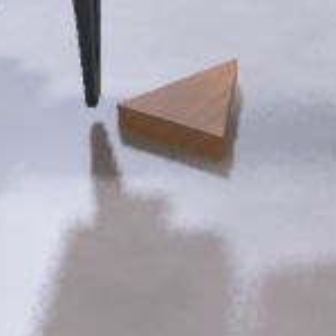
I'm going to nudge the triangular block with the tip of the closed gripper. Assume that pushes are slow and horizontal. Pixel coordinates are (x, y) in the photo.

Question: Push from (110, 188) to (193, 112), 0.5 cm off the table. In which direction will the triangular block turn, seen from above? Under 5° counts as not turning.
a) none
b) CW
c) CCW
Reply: a
